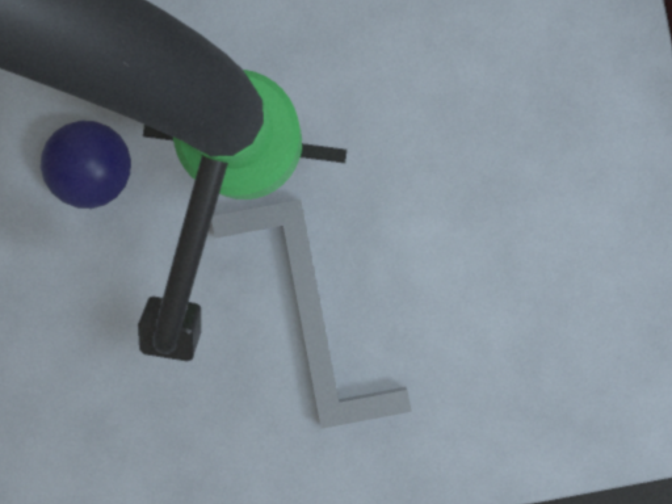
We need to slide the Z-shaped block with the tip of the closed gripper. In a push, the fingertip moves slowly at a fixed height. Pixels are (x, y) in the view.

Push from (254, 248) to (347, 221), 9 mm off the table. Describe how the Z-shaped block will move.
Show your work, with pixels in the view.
In the view, it goes mostly right.
The center of mass is at (311, 313).
The push's line passes above the center of mass.
Pushing right, above the center of mass, turns it clockwise.
Answer: It slides, and turns clockwise by about 25° (seen from above).
